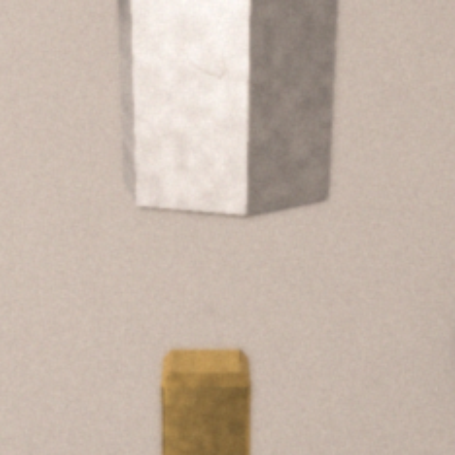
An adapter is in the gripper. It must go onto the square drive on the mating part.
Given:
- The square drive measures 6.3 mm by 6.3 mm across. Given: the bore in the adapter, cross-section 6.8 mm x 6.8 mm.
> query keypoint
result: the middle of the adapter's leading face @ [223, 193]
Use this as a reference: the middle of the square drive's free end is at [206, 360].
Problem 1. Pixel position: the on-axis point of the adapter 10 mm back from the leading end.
[224, 36]

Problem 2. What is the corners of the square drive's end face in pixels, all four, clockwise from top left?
[170, 348], [241, 348], [244, 374], [168, 374]

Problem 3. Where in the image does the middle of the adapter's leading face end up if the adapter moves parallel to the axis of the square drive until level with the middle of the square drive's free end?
[222, 359]

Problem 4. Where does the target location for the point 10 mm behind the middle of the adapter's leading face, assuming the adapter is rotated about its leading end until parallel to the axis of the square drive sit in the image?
[224, 36]

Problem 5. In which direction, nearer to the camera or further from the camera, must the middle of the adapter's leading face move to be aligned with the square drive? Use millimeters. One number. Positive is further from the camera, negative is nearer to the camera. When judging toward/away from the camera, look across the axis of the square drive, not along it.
-0.2

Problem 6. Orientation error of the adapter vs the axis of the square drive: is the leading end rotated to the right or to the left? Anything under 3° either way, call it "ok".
ok

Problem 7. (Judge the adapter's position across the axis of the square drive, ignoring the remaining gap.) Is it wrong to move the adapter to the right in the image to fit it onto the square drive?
Yes

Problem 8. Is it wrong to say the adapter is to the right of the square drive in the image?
No

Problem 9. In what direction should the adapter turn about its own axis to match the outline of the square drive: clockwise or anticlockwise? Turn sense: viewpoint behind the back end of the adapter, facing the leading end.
clockwise
